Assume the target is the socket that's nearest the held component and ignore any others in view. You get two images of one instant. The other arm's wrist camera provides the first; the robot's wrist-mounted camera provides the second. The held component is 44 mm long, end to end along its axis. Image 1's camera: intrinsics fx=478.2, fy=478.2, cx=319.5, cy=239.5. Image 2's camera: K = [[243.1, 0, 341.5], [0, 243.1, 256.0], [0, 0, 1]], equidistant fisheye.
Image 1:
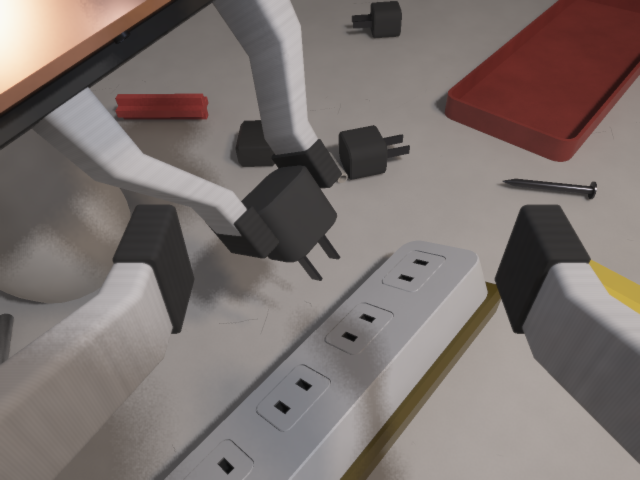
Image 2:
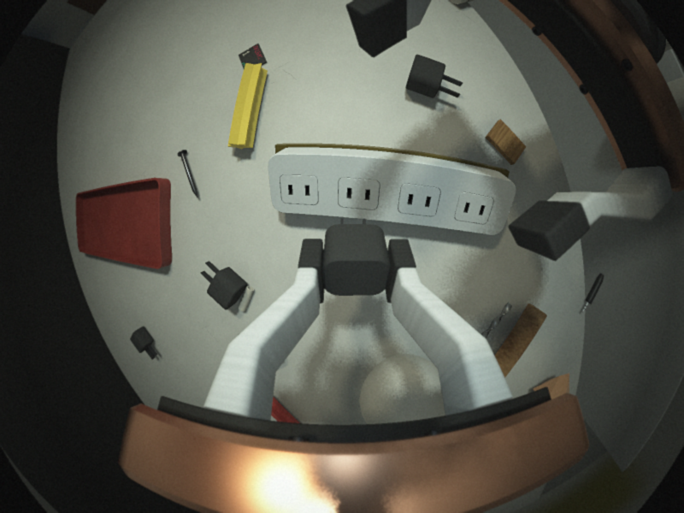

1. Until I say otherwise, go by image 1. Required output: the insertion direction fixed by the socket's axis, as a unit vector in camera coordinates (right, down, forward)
[0.36, 0.80, 0.48]
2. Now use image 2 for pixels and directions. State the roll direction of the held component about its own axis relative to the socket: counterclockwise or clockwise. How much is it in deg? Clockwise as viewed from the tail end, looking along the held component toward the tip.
1 deg counterclockwise
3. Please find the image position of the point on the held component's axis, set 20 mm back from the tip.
[354, 244]
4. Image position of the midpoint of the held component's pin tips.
[352, 222]
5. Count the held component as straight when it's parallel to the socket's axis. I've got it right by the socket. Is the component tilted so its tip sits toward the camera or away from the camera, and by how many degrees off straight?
Tip toward the camera, 5°
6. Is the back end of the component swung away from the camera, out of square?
Yes
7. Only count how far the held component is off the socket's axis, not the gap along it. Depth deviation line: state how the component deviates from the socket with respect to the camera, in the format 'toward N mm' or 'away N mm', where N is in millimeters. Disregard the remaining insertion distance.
away 4.9 mm
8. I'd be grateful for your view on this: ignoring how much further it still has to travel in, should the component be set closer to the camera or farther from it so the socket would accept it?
closer
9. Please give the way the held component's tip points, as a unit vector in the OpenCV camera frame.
[0.00, -0.68, 0.73]
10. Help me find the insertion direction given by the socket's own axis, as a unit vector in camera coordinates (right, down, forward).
[0.14, -0.59, 0.80]
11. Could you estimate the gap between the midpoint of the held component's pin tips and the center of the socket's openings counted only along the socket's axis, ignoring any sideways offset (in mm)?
32.8
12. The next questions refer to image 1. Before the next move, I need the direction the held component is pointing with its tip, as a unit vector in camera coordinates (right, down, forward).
[0.52, 0.72, 0.46]
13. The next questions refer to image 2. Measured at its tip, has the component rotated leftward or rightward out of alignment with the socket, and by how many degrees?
Leftward, 9°
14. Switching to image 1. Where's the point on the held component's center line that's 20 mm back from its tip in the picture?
[301, 234]
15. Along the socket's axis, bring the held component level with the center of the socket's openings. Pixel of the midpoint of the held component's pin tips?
[351, 323]
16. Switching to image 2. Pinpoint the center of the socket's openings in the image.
[358, 193]
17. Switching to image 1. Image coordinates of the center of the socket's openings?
[358, 327]
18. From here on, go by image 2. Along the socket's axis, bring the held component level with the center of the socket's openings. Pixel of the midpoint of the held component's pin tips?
[357, 200]
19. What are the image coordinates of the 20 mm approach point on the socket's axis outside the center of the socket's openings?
[355, 205]
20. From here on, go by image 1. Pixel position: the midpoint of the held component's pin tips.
[326, 268]
